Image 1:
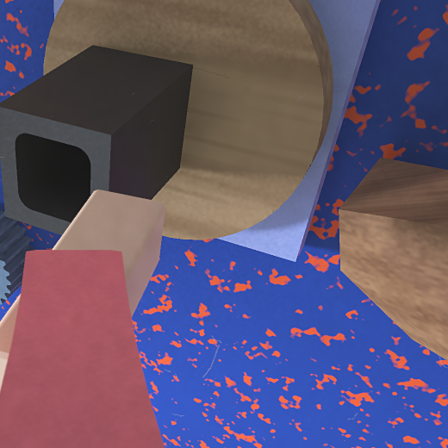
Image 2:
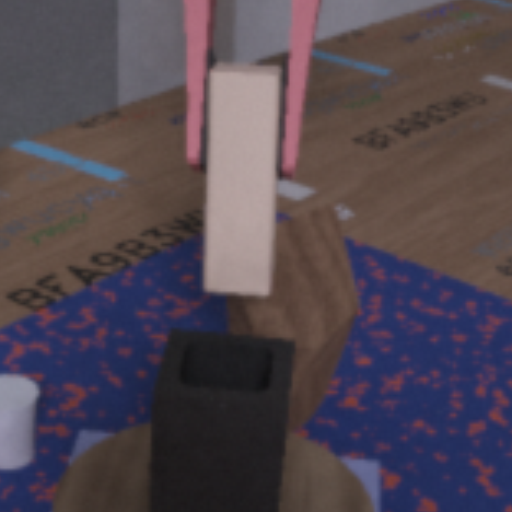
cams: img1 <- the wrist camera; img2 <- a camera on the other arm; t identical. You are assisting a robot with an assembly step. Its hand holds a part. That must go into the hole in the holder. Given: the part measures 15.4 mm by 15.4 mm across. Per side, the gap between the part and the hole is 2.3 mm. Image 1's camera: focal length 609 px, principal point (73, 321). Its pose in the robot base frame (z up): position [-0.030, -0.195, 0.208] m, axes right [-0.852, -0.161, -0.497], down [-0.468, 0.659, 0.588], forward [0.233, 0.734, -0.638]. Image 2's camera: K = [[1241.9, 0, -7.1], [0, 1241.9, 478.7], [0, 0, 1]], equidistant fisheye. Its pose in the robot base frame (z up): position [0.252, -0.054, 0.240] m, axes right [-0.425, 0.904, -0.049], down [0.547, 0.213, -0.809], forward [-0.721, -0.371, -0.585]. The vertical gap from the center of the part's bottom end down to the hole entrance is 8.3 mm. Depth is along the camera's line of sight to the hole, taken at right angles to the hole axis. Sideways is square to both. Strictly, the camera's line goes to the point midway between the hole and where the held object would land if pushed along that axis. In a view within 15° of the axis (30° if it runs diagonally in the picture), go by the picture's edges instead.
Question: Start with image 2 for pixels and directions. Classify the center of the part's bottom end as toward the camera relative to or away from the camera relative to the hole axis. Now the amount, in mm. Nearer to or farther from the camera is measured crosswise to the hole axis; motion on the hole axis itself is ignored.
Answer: 23.3 mm away
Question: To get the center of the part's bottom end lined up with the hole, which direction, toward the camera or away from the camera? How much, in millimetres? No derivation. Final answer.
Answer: 23.3 mm toward
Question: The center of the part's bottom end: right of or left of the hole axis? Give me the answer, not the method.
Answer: Right
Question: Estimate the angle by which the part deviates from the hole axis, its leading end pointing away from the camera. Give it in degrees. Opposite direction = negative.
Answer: -9
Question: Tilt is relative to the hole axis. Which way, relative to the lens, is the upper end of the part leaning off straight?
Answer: Away from the lens
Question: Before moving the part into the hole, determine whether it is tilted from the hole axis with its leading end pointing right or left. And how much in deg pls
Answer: 0°
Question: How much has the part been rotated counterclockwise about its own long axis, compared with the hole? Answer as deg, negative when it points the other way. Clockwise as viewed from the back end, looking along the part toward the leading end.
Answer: 0
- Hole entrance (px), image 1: (52, 180)
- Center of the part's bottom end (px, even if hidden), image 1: (127, 226)
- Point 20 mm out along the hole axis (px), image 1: (3, 221)
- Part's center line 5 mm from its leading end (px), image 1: (119, 238)
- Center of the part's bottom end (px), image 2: (238, 285)
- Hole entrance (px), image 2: (227, 365)
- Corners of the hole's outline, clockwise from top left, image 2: (187, 339), (274, 347), (269, 394), (176, 384)
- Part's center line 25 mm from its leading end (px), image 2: (242, 180)
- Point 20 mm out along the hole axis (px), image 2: (231, 284)
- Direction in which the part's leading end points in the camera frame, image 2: [0.03, 0.89, 0.46]
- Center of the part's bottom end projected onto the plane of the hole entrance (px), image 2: (236, 316)
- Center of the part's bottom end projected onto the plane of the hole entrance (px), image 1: (143, 207)
